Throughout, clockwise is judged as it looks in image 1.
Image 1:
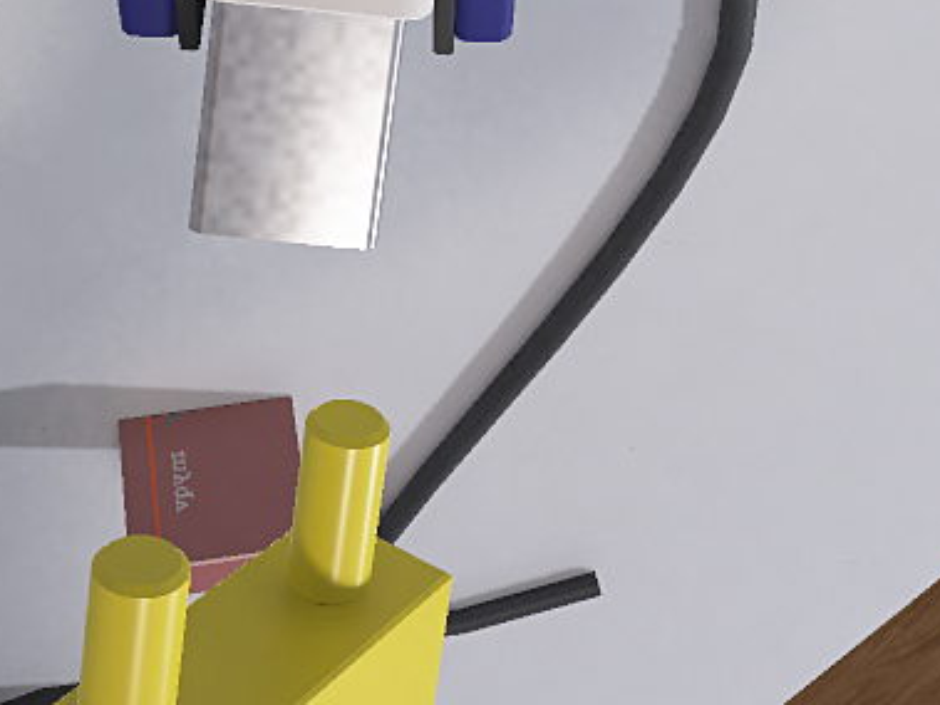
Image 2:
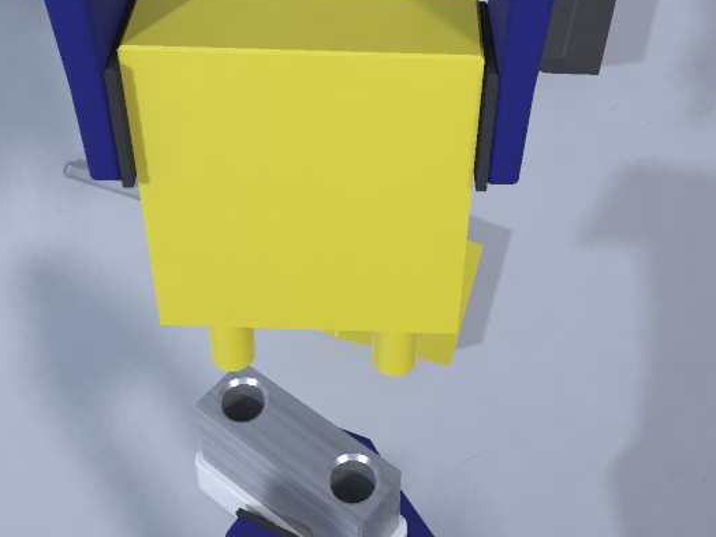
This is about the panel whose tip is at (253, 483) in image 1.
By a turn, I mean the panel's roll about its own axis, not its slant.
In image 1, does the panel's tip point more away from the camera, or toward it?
toward
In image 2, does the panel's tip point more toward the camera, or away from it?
away
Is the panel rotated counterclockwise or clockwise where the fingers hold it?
counterclockwise
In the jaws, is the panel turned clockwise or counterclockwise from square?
counterclockwise
